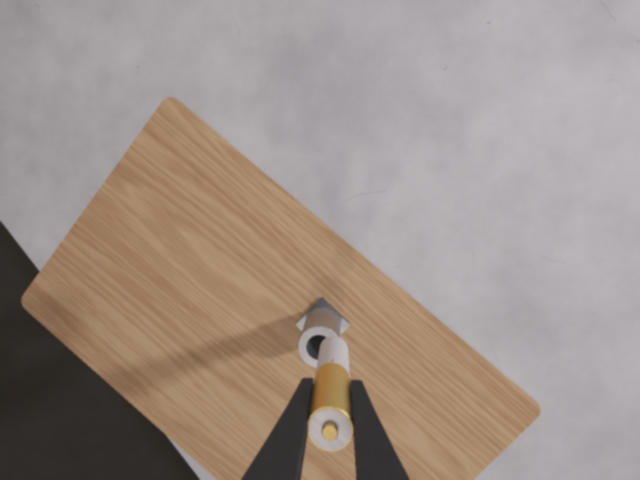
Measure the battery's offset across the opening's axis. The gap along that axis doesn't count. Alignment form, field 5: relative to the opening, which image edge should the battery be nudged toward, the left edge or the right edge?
Left edge
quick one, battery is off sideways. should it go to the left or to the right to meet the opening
to the left
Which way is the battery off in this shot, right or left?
It's off to the right.
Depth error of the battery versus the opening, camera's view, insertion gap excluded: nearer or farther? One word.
nearer
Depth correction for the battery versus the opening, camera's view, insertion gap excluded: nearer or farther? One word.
farther
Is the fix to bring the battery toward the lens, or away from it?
Away from the lens, 8.7 mm.
